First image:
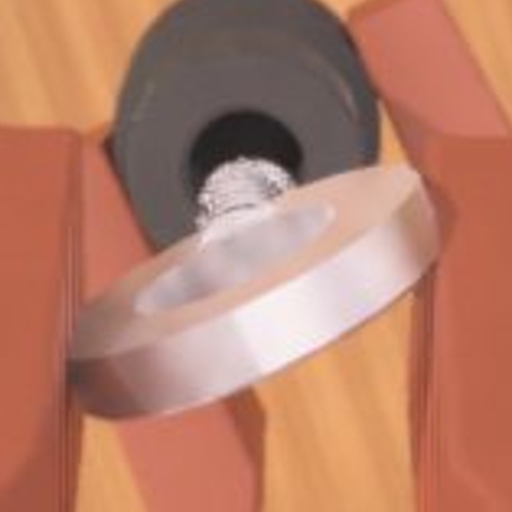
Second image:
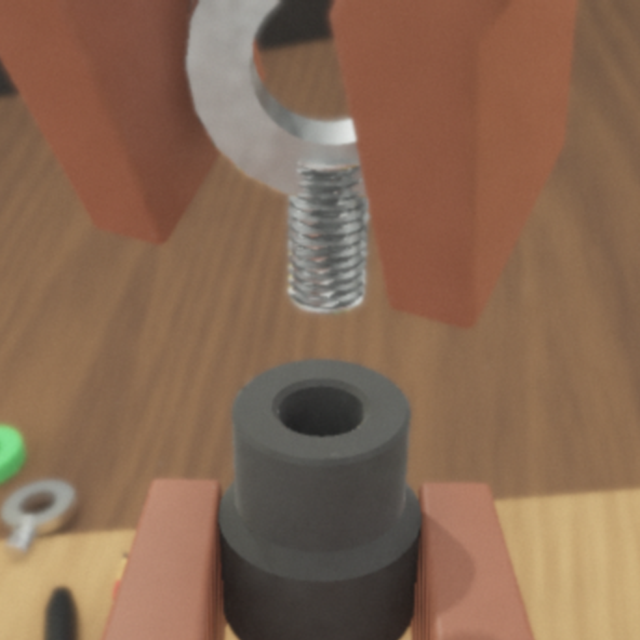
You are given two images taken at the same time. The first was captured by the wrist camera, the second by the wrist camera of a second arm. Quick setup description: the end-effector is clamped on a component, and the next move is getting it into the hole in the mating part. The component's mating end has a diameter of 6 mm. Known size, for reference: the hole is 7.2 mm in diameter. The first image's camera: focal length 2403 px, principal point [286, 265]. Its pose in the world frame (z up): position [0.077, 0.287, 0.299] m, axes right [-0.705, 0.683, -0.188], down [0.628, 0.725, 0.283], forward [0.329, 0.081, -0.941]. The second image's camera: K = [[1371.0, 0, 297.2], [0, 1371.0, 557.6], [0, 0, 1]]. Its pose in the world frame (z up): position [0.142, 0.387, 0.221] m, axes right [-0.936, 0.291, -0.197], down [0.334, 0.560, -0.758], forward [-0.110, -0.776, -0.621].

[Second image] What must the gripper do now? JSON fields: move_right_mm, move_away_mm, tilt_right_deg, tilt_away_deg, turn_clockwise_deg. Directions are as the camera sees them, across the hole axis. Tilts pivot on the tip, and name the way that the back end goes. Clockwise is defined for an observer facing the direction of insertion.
{"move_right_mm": -0.3, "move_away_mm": 0.2, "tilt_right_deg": 0, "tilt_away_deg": 0, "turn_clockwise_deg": 0}
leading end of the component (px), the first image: [251, 208]
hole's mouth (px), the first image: [246, 169]
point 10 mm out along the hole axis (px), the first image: [245, 205]
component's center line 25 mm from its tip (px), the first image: [249, 325]
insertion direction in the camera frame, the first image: [-0.01, -0.24, 0.97]
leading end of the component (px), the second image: [326, 295]
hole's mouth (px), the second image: [321, 406]
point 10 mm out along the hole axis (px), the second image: [322, 300]
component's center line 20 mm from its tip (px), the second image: [331, 35]
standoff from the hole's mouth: 10.5 mm
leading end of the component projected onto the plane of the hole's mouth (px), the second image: [325, 407]
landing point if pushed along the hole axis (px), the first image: [251, 170]

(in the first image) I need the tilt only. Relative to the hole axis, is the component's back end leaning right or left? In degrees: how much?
right, 0.1°

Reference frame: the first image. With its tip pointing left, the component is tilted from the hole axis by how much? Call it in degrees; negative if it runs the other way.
0.1
